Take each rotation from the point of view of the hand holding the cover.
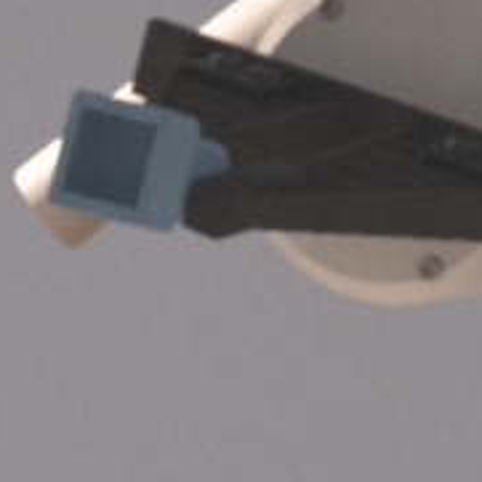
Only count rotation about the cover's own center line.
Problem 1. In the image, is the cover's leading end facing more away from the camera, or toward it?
toward
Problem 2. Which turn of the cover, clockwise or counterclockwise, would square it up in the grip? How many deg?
7° counterclockwise
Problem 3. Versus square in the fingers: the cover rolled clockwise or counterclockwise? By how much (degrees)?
7° clockwise
